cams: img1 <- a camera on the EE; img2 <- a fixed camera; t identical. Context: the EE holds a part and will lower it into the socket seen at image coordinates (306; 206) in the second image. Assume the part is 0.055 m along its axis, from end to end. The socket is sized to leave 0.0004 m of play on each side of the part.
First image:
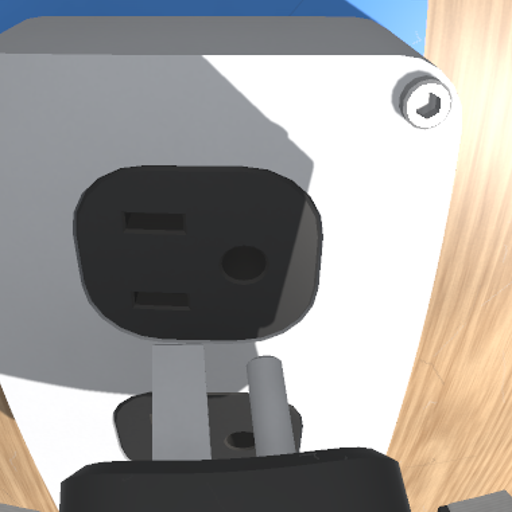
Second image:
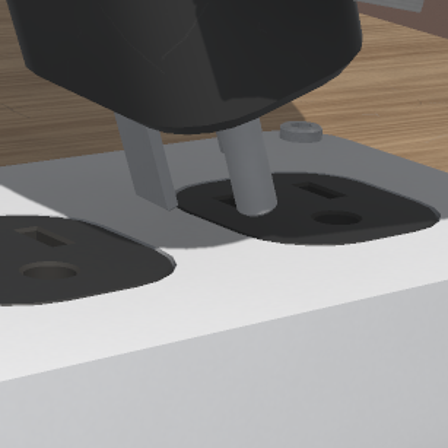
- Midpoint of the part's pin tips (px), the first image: (219, 364)
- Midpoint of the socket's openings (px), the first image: (197, 265)
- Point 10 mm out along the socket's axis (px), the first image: (193, 317)
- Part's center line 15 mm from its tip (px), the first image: (228, 466)
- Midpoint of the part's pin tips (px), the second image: (226, 193)
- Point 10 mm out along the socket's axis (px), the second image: (307, 128)
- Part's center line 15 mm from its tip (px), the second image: (200, 80)
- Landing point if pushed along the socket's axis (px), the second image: (226, 227)
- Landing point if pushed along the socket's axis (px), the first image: (220, 342)
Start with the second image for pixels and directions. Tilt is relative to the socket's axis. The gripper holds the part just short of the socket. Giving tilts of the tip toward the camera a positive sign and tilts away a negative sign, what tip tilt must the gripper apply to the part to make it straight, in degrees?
+14.1°
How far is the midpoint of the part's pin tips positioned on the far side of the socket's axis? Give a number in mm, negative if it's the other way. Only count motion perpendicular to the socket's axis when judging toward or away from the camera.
-10.9
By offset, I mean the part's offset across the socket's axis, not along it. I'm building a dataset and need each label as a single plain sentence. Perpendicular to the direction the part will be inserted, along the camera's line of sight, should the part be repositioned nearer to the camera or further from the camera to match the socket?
It should be repositioned further from the camera.
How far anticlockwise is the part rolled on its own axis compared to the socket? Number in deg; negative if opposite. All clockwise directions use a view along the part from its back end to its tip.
-0.3
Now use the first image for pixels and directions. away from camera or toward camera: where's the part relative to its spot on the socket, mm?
away from camera, 14.1 mm
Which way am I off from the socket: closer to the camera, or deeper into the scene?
Deeper into the scene.
